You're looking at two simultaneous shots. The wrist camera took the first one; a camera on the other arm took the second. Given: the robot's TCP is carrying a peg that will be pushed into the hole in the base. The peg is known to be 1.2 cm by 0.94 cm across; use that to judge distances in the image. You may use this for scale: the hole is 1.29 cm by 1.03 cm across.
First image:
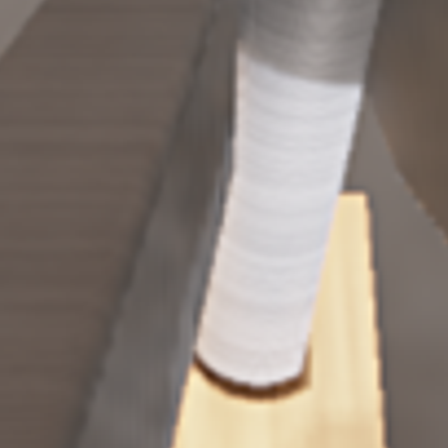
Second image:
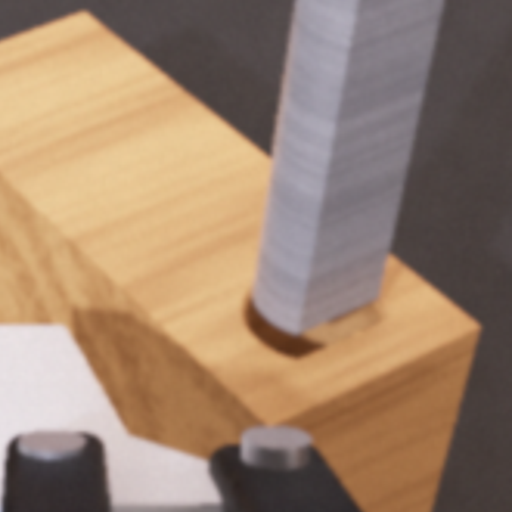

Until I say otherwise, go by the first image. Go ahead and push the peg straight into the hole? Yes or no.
Yes. It's lined up and straight, so slide it straight in.
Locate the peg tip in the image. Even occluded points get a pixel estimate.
(255, 319)
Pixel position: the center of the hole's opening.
(257, 325)
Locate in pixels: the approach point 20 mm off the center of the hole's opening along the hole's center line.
(275, 220)
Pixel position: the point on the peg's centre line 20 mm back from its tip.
(273, 211)
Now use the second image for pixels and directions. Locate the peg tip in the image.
(314, 302)
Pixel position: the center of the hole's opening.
(314, 313)
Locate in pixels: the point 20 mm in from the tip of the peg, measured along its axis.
(346, 129)
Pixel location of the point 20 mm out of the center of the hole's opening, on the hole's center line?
(344, 143)
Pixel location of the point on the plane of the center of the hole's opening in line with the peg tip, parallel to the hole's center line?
(312, 312)
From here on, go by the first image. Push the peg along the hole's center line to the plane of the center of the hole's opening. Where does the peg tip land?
(254, 325)
